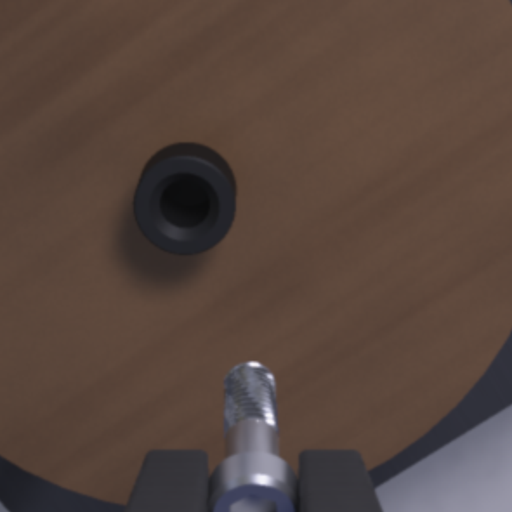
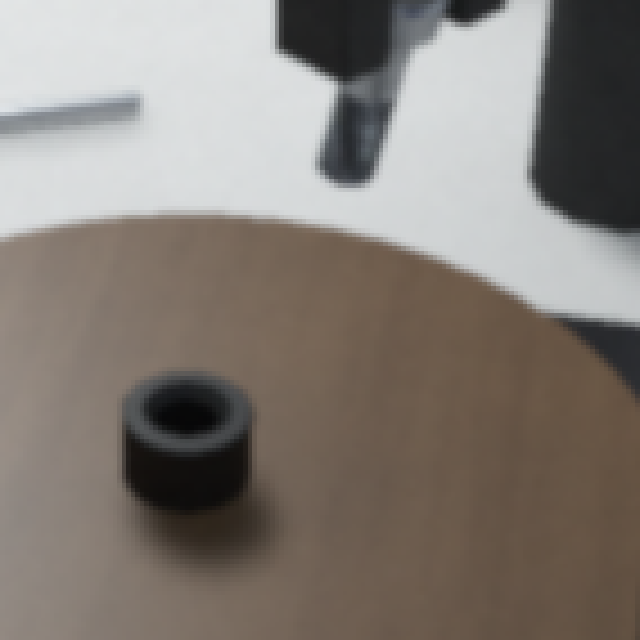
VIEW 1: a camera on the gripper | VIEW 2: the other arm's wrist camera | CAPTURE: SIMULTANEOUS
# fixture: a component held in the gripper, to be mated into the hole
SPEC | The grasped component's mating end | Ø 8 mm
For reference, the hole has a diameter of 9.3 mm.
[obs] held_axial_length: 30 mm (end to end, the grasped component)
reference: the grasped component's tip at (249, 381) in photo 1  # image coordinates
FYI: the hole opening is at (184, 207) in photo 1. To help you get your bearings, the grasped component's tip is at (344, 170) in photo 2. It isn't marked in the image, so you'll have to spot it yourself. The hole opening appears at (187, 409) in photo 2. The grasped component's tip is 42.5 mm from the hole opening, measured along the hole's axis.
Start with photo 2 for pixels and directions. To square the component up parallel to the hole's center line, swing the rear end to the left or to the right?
Left

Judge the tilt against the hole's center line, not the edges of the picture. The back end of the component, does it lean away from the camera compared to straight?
No

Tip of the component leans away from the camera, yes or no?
Yes

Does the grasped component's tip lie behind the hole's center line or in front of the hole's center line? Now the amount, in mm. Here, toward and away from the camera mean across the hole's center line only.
2.4 mm in front

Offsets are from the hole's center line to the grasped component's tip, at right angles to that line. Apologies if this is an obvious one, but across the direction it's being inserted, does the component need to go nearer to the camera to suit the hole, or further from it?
further

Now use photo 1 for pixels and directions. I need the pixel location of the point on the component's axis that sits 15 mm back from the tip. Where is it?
(251, 443)

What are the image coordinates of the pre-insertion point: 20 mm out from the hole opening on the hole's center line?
(177, 240)

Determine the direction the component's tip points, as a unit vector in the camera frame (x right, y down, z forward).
[-0.02, -0.55, 0.84]

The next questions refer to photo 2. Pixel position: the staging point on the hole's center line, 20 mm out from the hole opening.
(189, 294)

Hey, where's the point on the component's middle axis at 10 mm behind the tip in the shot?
(362, 110)

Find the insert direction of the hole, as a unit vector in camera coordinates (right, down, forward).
[-0.02, 0.81, 0.59]

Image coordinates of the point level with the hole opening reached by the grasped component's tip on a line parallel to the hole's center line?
(326, 425)

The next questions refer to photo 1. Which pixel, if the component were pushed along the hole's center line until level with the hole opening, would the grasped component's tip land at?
(250, 288)

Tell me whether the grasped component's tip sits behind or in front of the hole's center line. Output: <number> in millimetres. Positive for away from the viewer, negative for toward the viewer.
14.5
